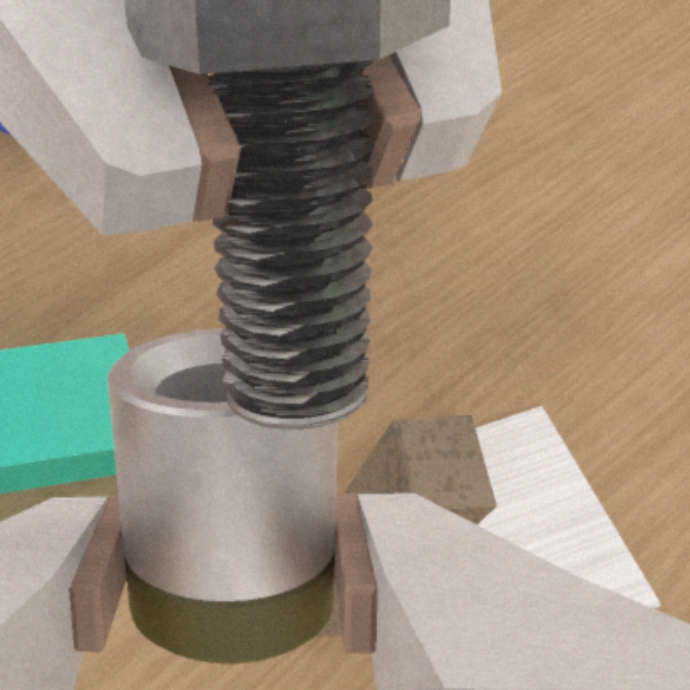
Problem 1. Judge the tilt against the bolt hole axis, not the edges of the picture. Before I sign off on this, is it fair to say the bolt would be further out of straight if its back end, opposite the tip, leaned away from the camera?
No

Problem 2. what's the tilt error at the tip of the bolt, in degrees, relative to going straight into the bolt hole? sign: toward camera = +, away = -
-4°

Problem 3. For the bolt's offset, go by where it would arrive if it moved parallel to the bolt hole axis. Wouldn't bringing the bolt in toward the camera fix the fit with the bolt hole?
No

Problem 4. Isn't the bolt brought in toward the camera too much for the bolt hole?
Yes

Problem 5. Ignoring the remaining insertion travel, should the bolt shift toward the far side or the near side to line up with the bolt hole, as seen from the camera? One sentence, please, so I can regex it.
It should shift toward the far side.

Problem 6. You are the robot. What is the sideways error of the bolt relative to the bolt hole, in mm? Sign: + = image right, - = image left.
+5.5 mm

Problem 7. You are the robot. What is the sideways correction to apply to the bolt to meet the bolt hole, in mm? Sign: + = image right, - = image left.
-5.5 mm

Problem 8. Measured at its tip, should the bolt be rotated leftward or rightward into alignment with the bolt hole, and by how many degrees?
Leftward, 2°

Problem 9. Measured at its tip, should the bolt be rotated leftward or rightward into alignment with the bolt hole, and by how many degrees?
Leftward, 2°

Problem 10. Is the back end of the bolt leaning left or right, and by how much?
Left, 2°
